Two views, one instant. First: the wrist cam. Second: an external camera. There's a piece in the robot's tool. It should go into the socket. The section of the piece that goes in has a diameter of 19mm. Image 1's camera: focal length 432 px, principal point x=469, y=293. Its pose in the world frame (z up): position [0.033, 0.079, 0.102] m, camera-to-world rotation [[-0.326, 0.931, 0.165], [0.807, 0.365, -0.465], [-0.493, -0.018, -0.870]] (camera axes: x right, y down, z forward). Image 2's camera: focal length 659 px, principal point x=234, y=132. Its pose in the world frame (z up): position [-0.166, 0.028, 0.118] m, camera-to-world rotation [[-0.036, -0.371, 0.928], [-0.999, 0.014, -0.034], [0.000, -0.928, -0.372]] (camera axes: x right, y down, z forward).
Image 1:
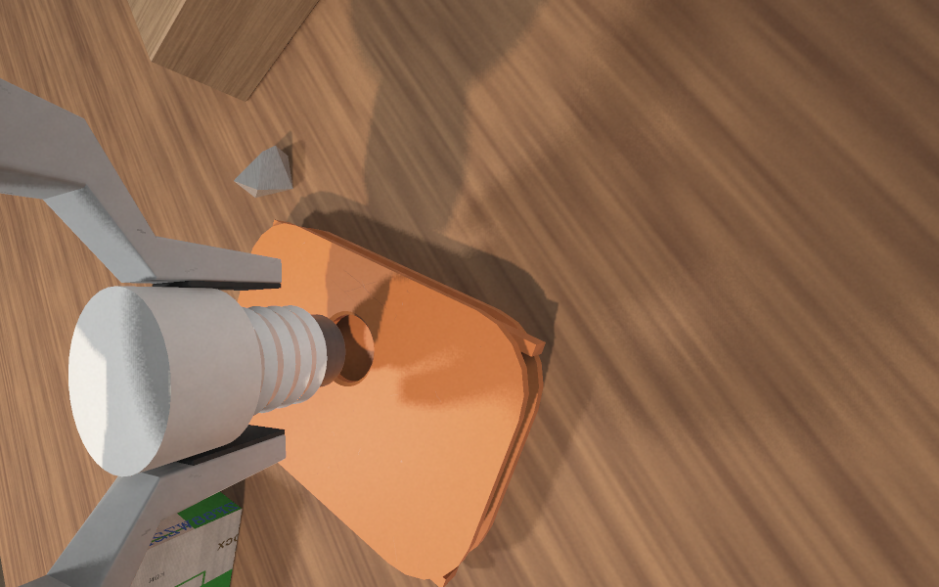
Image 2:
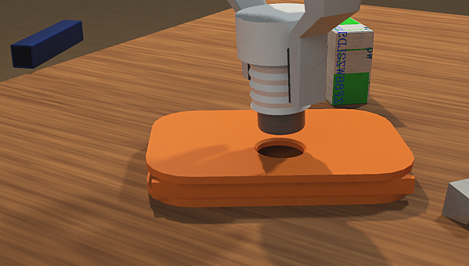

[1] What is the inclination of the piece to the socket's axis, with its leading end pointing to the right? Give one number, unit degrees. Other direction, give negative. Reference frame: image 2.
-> 3
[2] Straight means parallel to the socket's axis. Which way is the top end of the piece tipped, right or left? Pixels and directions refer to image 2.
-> It's tipped left.
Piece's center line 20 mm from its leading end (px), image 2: x=279, y=78
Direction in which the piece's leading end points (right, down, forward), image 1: [0.44, 0.01, 0.90]
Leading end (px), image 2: x=281, y=126
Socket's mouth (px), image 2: x=280, y=147
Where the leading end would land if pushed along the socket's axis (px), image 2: x=280, y=147
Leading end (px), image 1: x=319, y=350
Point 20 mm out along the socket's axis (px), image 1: x=284, y=356
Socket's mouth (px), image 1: x=345, y=348
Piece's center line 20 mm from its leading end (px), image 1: x=251, y=360
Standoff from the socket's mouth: 9 mm
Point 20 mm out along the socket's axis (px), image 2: x=281, y=100
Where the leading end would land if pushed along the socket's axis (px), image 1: x=345, y=346
